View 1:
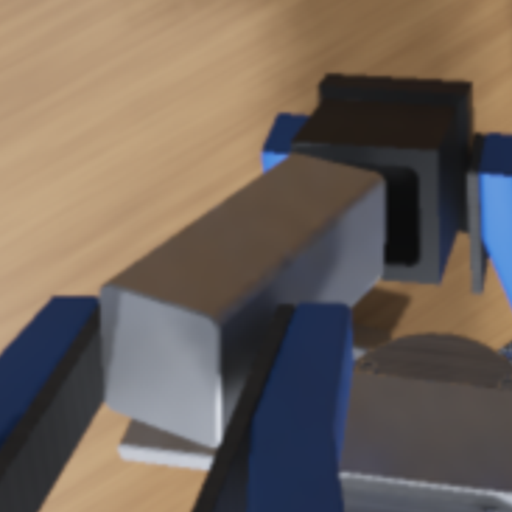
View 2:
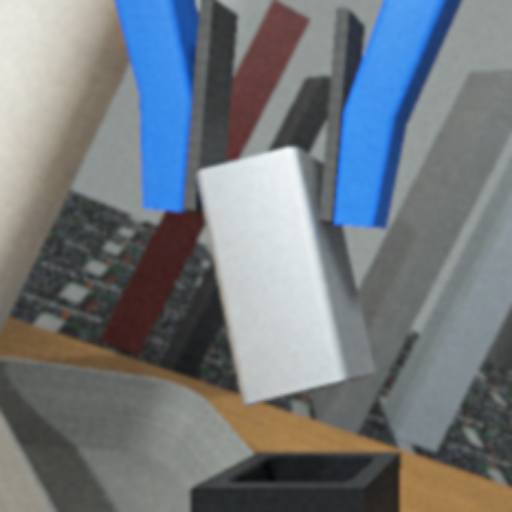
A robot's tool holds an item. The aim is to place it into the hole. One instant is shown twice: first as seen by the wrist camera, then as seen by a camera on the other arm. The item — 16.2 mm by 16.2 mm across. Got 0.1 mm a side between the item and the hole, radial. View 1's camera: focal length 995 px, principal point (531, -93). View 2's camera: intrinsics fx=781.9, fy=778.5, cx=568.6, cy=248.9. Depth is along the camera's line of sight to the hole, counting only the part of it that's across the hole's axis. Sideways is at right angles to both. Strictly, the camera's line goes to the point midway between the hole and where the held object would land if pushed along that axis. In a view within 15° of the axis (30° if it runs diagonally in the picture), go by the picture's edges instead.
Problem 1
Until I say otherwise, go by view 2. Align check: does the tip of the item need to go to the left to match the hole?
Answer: yes
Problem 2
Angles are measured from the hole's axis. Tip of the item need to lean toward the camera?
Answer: No
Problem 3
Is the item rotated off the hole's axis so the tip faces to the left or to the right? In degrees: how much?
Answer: right, 12.3°
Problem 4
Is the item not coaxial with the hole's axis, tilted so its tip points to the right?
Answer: yes
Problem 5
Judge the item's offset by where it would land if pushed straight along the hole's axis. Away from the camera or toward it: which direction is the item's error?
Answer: Away from the camera.
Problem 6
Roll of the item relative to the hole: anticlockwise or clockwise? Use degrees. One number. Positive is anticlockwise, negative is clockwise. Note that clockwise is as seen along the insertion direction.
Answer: -1.9
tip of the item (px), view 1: (335, 214)
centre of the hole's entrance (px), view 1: (365, 214)
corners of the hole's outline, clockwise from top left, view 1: (311, 162), (416, 169), (419, 265), (317, 257)
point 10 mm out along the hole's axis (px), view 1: (346, 251)
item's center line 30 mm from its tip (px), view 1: (195, 333)
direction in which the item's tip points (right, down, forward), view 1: [0.36, -0.17, 0.92]
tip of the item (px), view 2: (313, 389)
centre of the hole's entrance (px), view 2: (306, 467)
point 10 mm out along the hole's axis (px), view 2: (307, 399)
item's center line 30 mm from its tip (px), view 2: (274, 206)
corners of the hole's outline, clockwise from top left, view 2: (225, 481), (271, 455), (375, 455), (346, 482)
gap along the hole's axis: 10.7 mm
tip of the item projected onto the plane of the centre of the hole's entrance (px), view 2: (312, 458)
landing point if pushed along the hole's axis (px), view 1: (357, 176)
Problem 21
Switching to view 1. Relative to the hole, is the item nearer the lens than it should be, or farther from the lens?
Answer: Nearer
